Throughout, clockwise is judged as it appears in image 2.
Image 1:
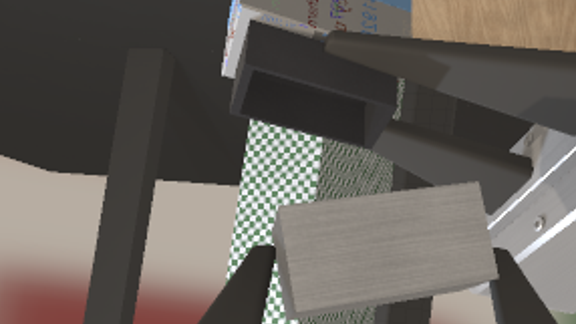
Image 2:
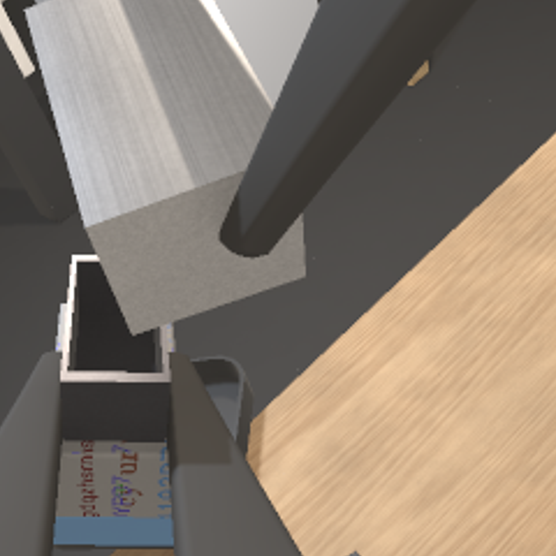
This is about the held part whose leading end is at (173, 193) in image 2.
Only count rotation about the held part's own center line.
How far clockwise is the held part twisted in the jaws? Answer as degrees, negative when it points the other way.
+13
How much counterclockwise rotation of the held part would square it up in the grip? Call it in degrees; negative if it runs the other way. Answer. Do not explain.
+13
